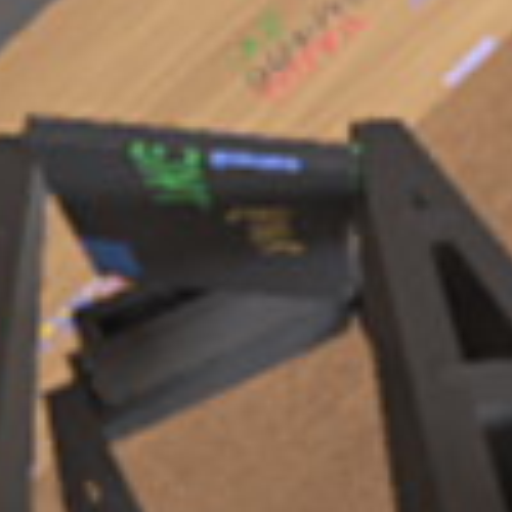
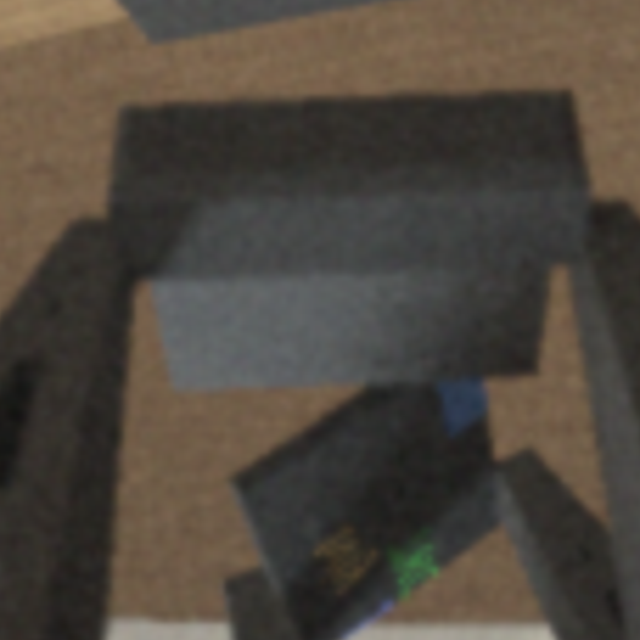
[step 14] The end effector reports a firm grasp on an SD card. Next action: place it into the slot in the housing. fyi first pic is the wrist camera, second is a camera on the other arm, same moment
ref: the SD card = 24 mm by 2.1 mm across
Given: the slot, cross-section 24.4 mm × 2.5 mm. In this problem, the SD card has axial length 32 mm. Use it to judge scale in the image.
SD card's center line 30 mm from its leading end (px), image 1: (188, 151)
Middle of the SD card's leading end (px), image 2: (356, 403)
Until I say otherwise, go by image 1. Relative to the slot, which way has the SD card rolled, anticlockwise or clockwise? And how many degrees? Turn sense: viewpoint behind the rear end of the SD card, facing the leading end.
Clockwise, 34°
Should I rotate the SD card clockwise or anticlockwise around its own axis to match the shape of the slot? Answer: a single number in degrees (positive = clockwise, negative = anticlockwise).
-34
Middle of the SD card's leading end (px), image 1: (222, 281)
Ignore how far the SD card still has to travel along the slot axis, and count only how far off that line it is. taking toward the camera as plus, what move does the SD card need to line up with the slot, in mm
-2 mm
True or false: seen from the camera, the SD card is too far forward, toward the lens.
True
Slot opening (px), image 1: (212, 279)
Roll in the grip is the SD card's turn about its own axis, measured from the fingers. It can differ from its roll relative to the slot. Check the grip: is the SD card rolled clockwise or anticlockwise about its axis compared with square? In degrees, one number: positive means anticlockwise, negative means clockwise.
-10
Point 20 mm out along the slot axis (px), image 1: (213, 186)
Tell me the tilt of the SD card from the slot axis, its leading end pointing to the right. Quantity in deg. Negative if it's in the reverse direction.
5
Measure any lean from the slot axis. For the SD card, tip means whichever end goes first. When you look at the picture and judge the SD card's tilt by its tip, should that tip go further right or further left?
The tip should go further left.
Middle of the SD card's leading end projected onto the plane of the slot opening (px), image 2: (355, 374)
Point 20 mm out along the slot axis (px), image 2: (359, 482)
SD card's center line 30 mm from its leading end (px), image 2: (400, 578)
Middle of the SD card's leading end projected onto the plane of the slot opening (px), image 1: (222, 297)
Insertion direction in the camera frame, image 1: [-0.07, 0.48, 0.87]
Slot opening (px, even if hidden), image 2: (354, 351)
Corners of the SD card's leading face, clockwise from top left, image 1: (101, 257), (350, 283), (348, 304), (97, 278)
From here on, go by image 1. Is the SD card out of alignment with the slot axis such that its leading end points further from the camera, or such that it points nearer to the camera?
Further
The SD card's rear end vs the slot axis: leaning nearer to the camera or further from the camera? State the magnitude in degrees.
Nearer, 5°
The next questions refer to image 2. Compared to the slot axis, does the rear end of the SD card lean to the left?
No
